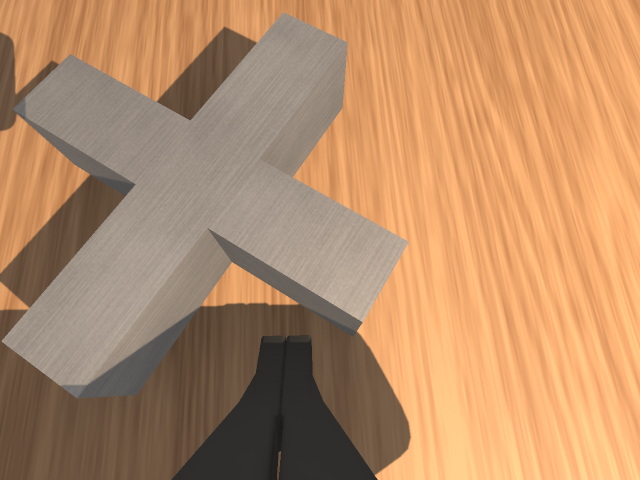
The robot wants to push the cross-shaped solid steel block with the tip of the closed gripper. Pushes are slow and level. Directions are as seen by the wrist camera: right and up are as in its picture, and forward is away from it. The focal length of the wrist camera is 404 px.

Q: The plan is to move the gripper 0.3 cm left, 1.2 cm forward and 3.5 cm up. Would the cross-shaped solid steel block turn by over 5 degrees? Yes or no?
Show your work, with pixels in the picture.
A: The push goes from (287, 352) to (282, 240).
In the picture, it goes mostly up.
The center of mass is at (212, 196). Projected to the push's height, it's at (216, 203).
The push's line passes right of the center of mass.
Pushing up, right of the center of mass, turns it counterclockwise.
Answer: Yes

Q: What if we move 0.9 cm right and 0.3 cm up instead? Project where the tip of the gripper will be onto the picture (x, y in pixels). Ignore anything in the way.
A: (316, 342)

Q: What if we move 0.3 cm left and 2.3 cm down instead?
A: (278, 429)
